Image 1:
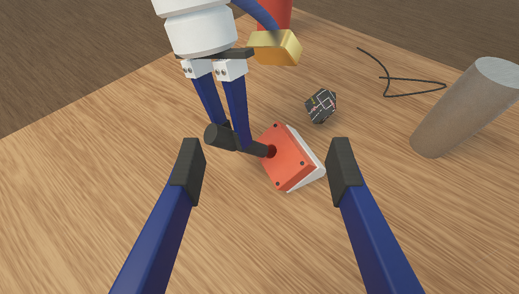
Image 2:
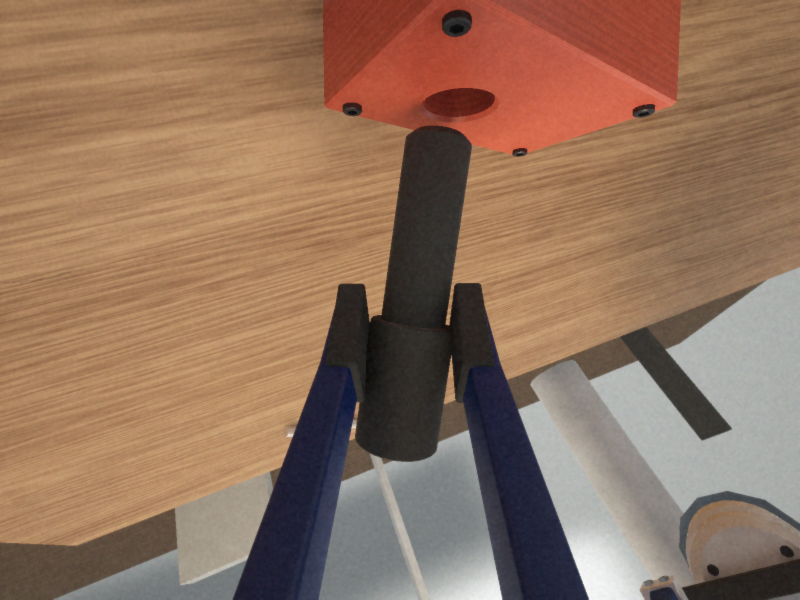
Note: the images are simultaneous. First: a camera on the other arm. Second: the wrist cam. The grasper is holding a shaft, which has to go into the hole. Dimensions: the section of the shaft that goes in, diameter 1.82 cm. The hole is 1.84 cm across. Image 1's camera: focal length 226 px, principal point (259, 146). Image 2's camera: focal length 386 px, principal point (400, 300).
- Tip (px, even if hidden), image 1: (264, 151)
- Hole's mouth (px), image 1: (270, 151)
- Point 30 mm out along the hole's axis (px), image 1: (257, 146)
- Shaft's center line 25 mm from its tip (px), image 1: (250, 147)
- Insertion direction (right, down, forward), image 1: [0.56, 0.21, 0.80]
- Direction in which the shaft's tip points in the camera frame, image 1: [0.67, 0.23, 0.71]
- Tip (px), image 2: (439, 135)
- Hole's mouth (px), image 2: (458, 106)
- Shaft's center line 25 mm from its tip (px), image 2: (426, 228)
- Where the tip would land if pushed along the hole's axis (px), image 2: (439, 111)
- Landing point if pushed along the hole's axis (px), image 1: (266, 152)
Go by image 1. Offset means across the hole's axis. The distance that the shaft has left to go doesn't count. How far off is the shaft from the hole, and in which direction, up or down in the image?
2.9 mm down
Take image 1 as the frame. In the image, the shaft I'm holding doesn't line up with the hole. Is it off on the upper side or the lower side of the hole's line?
lower
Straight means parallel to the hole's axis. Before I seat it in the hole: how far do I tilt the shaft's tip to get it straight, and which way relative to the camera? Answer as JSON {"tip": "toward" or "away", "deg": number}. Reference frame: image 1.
{"tip": "away", "deg": 8.1}
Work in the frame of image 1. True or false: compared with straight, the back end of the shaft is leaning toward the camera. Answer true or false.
false
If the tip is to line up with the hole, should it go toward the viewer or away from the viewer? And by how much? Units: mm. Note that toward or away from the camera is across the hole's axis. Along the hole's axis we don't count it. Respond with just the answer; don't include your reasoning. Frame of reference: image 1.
4.7 mm toward
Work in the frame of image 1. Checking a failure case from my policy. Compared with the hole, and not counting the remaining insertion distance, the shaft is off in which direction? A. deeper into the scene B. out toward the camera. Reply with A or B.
A
